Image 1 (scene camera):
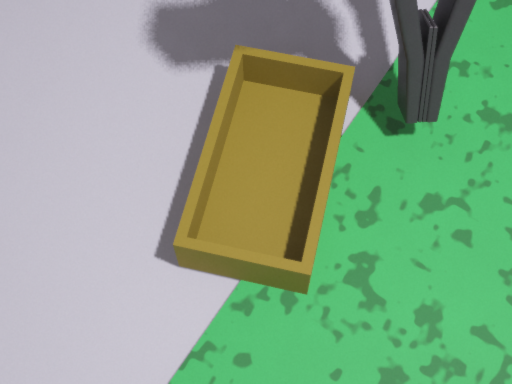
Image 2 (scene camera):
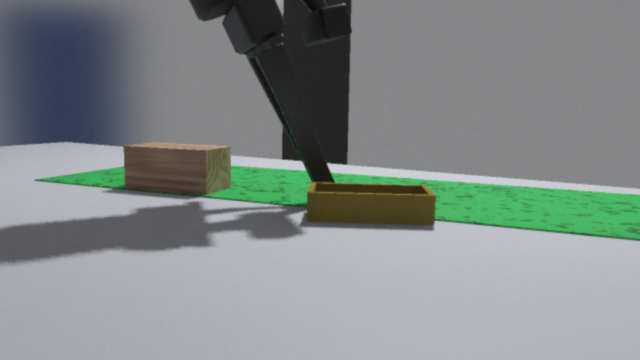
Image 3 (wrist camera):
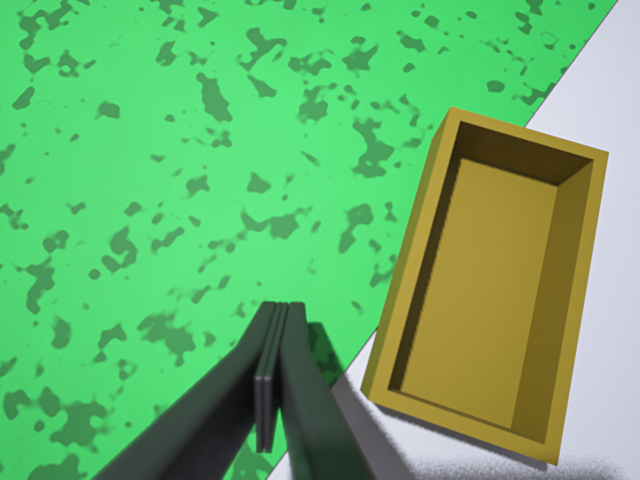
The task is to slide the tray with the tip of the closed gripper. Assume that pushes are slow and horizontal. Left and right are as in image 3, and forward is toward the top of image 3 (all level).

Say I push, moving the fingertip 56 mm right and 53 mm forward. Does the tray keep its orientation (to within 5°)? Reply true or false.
false

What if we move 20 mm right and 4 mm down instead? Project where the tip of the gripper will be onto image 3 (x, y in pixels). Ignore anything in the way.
(351, 328)
